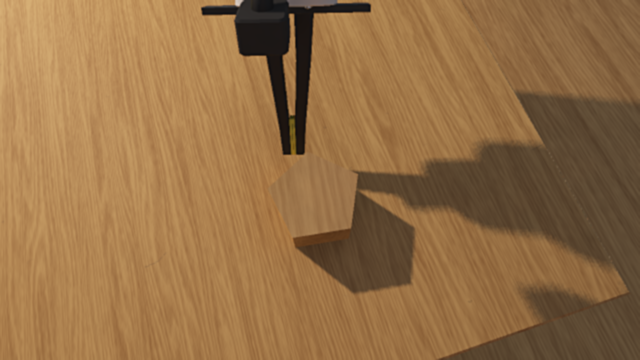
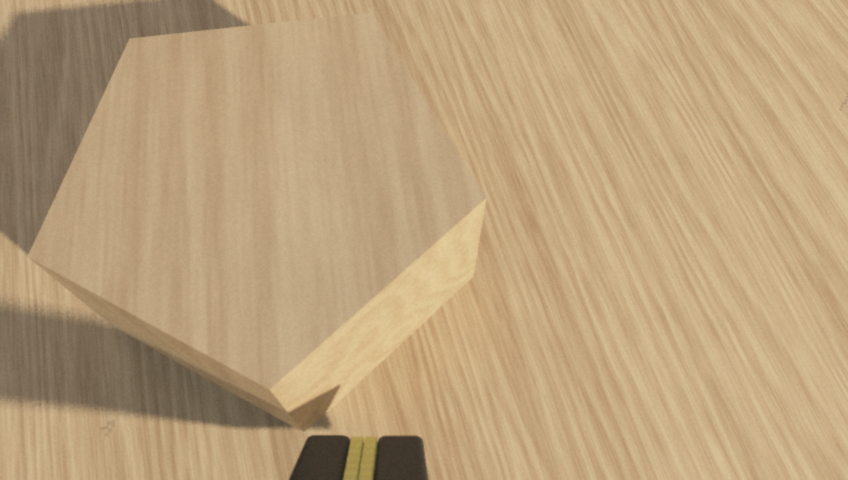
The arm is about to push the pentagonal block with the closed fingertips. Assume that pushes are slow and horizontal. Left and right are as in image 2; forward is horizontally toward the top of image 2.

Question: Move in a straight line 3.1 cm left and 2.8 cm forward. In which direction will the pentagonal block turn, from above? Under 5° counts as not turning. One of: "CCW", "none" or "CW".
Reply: CW

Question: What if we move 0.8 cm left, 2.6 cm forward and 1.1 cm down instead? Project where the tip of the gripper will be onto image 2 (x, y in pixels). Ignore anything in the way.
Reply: (336, 337)
